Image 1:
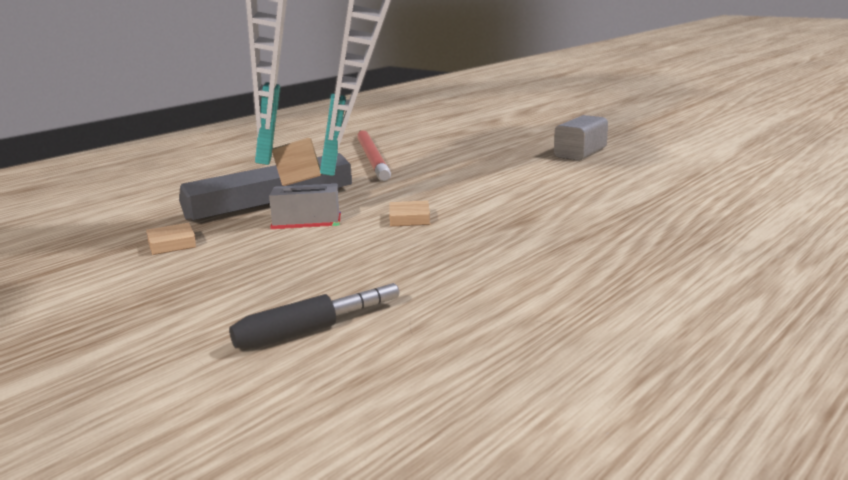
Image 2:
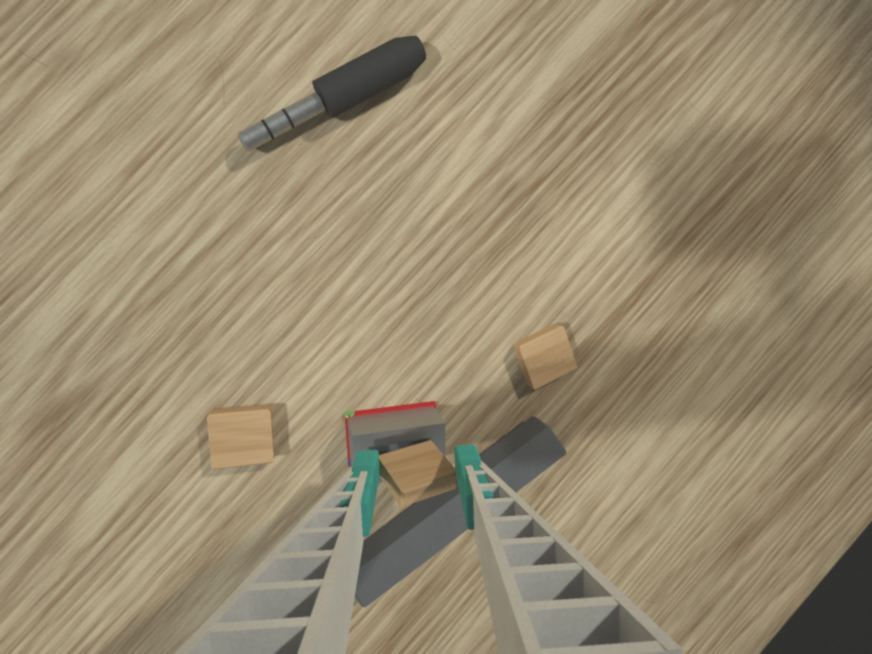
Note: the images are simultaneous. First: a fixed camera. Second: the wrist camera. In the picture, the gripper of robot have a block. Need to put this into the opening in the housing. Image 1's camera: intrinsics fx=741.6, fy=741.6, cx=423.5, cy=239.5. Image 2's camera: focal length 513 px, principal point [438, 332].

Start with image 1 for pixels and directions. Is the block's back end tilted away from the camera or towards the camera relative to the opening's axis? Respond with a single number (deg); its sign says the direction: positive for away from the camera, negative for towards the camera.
11

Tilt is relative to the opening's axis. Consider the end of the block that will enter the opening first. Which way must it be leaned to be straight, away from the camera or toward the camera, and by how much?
Away from the camera, 11°

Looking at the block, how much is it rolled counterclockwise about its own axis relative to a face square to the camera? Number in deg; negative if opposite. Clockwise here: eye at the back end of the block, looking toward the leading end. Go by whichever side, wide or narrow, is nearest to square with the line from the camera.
-7

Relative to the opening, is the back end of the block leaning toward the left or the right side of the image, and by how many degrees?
Toward the left side, 12 degrees

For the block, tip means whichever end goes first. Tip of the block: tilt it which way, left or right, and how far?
12° to the left

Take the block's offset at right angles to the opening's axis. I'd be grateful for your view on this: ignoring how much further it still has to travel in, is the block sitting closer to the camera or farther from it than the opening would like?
closer

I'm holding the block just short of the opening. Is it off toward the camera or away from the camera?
It's off toward the camera.
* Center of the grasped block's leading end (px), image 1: [302, 180]
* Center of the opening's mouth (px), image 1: [304, 189]
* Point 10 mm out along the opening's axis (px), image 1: [302, 171]
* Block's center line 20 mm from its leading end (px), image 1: [291, 144]
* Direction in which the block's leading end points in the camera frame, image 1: [0.28, 0.95, 0.14]
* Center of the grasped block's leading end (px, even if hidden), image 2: [403, 454]
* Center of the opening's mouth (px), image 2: [400, 454]
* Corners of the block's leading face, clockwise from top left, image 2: [378, 455], [427, 441], [427, 453], [378, 468]
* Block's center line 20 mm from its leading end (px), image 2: [429, 489]
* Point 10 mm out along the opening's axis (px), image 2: [406, 468]
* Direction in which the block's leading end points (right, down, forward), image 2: [-0.48, -0.39, 0.78]
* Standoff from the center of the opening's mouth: 5 mm
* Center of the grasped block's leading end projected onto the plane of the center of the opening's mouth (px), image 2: [400, 447]
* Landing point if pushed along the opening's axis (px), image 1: [303, 190]
